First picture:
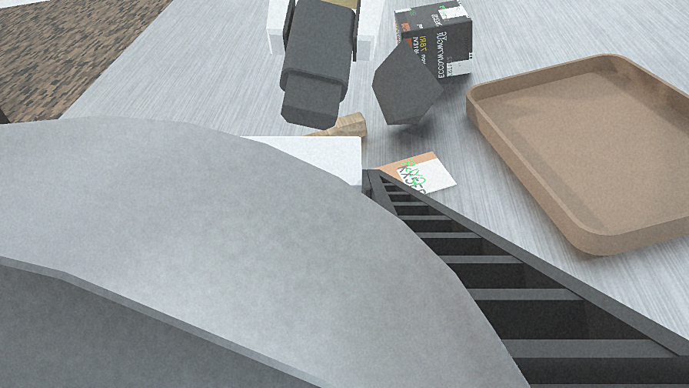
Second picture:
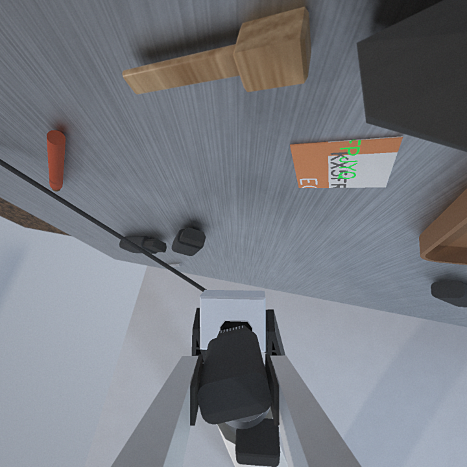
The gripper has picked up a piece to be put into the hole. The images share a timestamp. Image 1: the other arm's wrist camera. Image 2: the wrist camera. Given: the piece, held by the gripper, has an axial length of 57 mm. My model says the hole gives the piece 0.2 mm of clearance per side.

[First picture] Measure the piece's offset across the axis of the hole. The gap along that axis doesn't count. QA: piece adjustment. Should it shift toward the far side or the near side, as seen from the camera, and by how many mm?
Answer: Near side, 3.7 mm

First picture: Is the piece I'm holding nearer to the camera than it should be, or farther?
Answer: It's farther than it should be.

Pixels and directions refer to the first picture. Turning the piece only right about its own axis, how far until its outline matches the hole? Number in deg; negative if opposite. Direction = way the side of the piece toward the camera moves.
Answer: -13

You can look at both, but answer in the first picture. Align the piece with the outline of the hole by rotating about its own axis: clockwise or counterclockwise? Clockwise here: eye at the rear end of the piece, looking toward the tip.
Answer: Clockwise

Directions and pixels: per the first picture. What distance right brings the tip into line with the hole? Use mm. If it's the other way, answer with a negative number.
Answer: -0.6

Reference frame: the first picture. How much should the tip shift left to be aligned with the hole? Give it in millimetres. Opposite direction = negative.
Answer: 0.6

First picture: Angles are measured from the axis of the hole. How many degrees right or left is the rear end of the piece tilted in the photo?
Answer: 5° right.

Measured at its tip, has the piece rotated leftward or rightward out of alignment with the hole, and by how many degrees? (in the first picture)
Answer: Leftward, 5°
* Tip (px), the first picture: (308,119)
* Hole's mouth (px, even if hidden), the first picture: (304,158)
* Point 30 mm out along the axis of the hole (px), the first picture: (307,91)
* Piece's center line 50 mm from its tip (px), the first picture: (323,27)
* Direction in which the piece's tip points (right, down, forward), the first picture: [-0.09, 0.87, -0.49]
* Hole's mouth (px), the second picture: (236,329)
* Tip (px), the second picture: (233,336)
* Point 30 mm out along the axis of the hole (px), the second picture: (231,350)
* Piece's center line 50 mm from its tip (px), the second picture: (234,387)
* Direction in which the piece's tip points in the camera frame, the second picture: [0.00, 0.01, 1.00]
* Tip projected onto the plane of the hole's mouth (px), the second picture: (236,323)
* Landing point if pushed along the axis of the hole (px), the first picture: (306,164)
